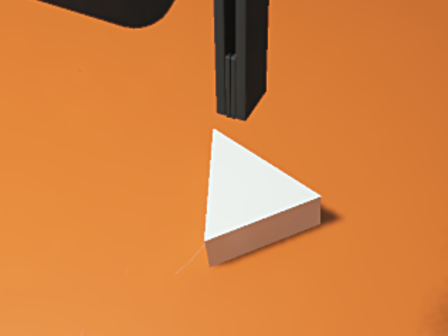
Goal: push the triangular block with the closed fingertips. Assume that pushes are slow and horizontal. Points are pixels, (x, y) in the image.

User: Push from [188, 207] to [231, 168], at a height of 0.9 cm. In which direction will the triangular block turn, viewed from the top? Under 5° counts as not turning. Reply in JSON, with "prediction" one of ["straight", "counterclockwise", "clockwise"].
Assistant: {"prediction": "clockwise"}
